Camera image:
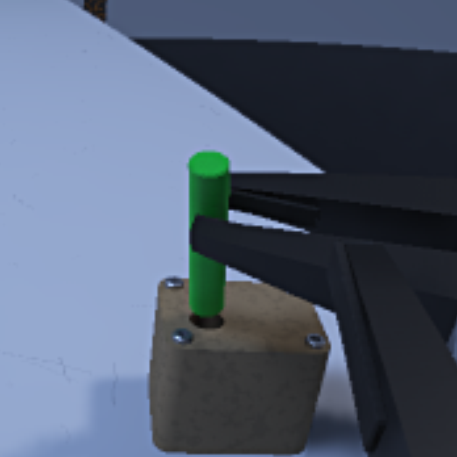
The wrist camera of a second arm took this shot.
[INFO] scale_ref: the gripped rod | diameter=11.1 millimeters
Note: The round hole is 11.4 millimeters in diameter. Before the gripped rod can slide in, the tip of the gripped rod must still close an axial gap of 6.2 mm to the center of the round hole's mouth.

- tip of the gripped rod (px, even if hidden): (206, 304)
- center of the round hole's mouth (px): (206, 319)
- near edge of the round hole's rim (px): (205, 329)
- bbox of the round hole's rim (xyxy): [189, 310, 224, 329]
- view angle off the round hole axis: 59°
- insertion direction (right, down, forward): [-0.08, 0.86, 0.50]
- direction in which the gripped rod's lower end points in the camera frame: [0.05, 0.65, 0.76]
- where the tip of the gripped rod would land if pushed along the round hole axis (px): (204, 321)
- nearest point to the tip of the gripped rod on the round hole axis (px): (209, 303)

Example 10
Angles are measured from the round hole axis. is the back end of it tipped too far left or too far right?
left

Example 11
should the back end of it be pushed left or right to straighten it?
right

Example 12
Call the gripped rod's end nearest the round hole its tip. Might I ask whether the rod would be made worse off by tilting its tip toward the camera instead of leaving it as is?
No
